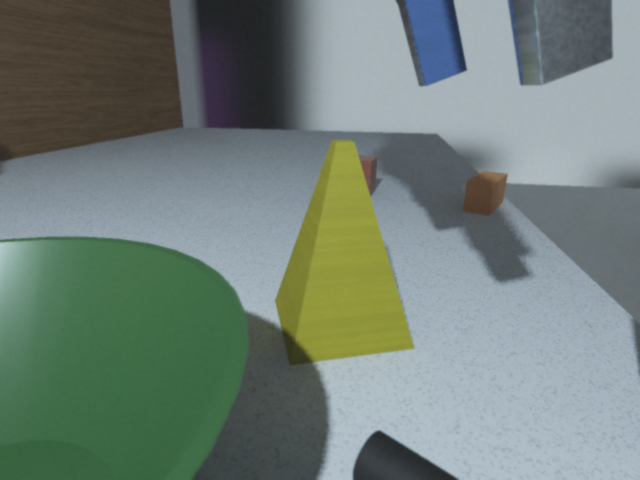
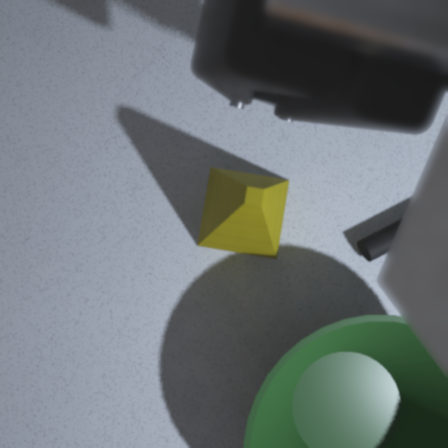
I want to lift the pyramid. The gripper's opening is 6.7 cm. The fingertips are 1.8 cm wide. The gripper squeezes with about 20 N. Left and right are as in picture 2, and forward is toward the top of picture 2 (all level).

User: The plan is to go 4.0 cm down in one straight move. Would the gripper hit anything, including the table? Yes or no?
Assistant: No
